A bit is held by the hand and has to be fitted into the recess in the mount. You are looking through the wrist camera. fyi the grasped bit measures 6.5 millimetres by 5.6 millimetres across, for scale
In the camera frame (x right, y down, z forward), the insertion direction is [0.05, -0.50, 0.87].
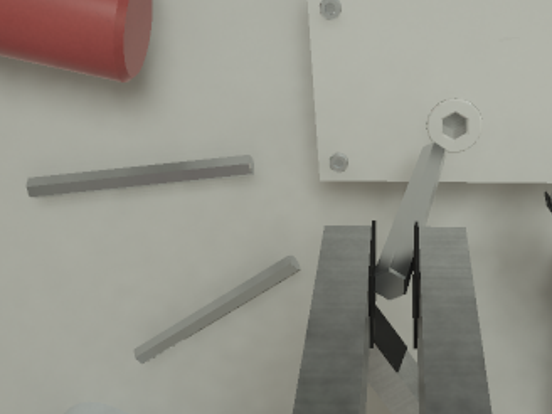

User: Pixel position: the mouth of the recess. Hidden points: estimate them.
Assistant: (454, 126)
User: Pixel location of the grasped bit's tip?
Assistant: (433, 153)
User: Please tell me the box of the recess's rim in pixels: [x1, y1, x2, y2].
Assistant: [442, 113, 467, 139]
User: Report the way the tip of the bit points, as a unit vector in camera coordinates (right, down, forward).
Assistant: [0.16, -0.48, 0.86]
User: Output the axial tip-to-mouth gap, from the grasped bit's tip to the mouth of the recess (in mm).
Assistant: 8.8 mm
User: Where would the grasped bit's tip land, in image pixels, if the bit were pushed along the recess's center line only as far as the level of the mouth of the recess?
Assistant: (433, 141)
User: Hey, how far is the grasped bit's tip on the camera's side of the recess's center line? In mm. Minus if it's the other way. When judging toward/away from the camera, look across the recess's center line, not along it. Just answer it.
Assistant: -3.6
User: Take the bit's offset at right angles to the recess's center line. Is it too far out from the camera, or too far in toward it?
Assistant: Too far out from the camera, 3.6 mm.
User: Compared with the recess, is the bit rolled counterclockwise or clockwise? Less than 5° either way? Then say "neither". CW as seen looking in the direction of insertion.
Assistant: neither
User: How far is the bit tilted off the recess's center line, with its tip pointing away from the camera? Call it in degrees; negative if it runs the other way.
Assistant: +1
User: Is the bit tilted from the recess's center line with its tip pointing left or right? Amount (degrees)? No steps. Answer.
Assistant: right, 7°
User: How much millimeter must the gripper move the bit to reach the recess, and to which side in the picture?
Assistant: 5.5 mm to the right
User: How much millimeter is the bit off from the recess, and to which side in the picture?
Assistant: 5.5 mm to the left
